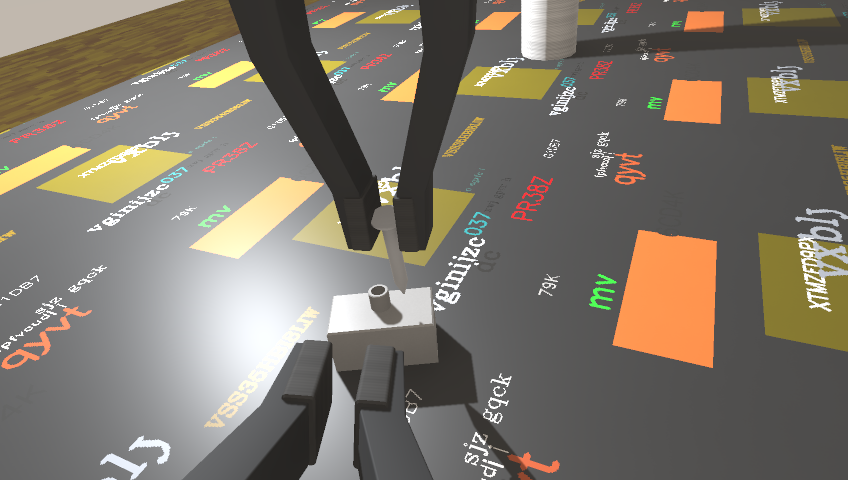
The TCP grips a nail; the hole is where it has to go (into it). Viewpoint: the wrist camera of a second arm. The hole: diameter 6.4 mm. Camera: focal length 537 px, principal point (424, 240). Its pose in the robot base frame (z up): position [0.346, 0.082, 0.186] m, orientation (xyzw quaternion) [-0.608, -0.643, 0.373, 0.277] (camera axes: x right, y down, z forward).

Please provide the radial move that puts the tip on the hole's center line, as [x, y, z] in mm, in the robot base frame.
[-2.4, -12.1, 0.0]
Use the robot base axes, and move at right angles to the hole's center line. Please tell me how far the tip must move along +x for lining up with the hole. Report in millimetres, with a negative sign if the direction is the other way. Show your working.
Move right ≈ -11.0 mm, along [-0.27, 0.96, 0.00]
Move to the far side ≈ 5.5 mm, along [-0.96, -0.27, 0.00]
x: -11.0 × -0.27 + 5.5 × -0.96 = -2.3 mm
So: -2.3
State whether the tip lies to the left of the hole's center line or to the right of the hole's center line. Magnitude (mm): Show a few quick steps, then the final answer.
Tip at (403, 293), hole at (378, 290)
Gap along the axis ≈ 0.2 mm
Pushed straight in, it lands at (404, 293)
Its miss has a component of 25.0 px right
Scale that way ≈ 2.26 px/mm
Offset = 25.0 / 2.26 = 11.1 mm
So: right, 11.1 mm
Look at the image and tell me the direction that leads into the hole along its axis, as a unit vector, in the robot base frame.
[0.00, 0.00, -1.00]
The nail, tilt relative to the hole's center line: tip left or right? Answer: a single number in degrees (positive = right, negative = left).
3
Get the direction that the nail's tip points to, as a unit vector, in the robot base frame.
[-0.18, 0.00, -0.98]
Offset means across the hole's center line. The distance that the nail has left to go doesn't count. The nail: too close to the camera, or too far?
Too close
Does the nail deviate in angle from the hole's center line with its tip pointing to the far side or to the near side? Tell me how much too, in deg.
far side, 10 degrees
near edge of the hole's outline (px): (378, 295)
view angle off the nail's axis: 40 degrees
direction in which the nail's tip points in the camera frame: [0.12, 0.70, 0.71]
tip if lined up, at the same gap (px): (378, 290)
